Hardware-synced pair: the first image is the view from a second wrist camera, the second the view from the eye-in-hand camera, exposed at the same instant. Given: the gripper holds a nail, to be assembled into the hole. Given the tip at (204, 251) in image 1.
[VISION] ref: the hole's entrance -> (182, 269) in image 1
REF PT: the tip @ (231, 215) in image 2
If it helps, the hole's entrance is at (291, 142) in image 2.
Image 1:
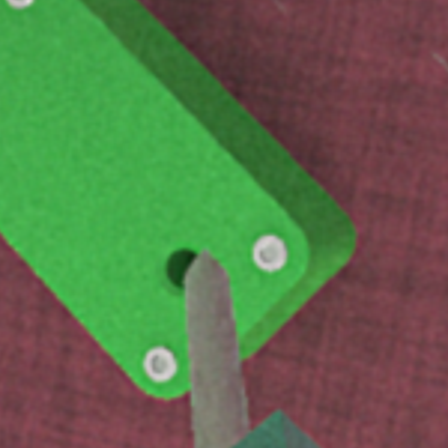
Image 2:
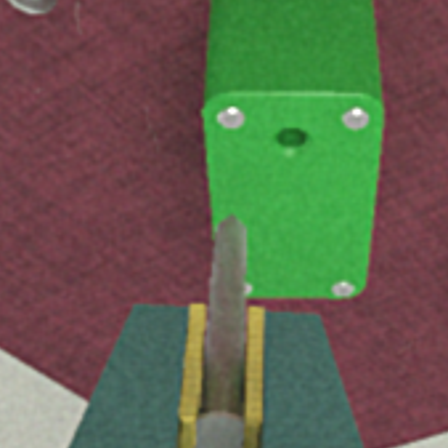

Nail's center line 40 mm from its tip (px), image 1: (222, 434)
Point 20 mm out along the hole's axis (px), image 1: (131, 282)
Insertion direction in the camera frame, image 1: [0.25, -0.11, 0.96]
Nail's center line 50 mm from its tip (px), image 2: (224, 347)
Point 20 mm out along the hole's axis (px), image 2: (291, 220)
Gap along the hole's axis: 23 mm
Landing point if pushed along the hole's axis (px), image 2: (235, 125)
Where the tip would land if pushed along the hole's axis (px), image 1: (253, 240)

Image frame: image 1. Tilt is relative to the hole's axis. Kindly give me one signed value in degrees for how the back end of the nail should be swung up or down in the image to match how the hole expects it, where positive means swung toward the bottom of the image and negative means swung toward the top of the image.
-25.9°

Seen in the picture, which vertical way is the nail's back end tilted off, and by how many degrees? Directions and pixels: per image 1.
Down, 25.9°

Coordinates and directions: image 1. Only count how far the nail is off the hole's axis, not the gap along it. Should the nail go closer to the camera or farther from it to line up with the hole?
Farther

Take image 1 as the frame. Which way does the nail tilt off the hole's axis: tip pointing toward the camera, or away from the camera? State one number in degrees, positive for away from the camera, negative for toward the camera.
14.7
